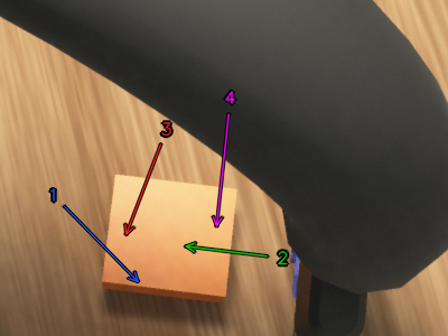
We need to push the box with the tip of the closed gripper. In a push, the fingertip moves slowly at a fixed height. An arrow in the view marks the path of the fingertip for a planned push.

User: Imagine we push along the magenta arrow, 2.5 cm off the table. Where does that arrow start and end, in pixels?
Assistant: From [228, 113] to [216, 225]

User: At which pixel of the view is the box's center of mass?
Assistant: [168, 239]

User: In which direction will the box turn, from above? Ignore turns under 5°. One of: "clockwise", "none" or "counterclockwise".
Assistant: clockwise
